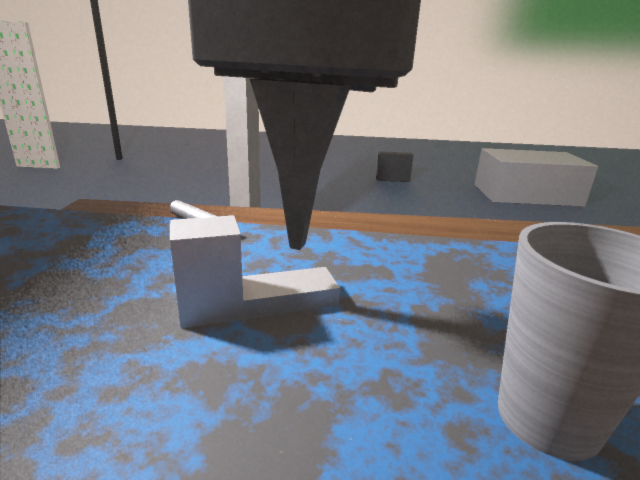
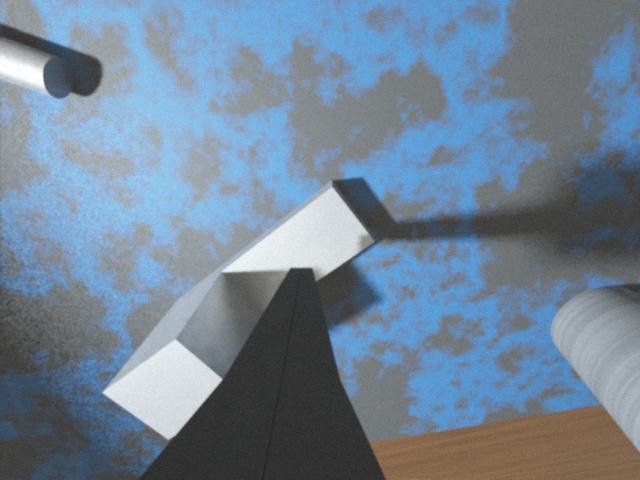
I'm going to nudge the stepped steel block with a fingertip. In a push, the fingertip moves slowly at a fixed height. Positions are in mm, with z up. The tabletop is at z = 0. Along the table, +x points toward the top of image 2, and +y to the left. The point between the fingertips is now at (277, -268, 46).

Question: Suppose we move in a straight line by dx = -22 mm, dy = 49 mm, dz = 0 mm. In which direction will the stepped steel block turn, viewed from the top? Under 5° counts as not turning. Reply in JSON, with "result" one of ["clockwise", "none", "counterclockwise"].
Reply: {"result": "counterclockwise"}

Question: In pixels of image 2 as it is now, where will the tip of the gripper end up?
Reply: (195, 318)

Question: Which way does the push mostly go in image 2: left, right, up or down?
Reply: left

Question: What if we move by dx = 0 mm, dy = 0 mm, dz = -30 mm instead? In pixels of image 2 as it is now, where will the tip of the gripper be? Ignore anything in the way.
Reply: (306, 248)

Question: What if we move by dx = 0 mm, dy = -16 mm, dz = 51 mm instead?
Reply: (346, 374)
